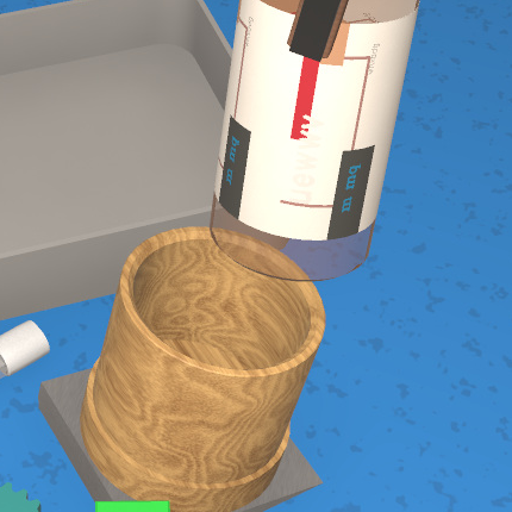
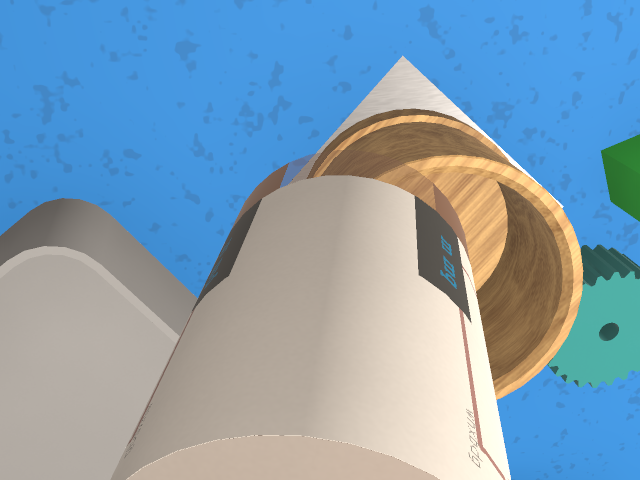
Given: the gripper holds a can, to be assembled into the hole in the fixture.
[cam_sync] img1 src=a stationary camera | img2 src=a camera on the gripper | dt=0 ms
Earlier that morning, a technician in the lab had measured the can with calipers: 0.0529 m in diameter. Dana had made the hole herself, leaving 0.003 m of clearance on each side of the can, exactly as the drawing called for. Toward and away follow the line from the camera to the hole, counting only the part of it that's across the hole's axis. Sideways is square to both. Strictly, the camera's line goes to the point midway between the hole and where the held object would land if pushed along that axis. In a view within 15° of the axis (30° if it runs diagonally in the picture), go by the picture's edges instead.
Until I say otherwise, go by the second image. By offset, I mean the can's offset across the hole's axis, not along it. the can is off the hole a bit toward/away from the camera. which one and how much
toward, 21 mm
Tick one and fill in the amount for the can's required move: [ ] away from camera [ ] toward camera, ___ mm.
Away from camera, 21 mm
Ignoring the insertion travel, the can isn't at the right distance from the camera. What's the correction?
Move it farther from the camera.
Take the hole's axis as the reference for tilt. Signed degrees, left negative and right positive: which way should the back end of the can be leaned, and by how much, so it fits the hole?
+10°
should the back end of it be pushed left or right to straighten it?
right
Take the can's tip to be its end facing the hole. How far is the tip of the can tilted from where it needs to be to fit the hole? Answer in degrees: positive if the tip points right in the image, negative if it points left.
+10°
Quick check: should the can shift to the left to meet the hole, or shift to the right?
It should shift to the right.
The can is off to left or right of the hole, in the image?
Left
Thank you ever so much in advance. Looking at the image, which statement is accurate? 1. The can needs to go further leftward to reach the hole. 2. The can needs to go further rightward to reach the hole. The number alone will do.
2
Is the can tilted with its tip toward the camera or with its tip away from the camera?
It's tilted 5° with its tip toward the camera.
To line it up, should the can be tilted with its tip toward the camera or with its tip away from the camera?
Tilt it 5° with its tip away from the camera.
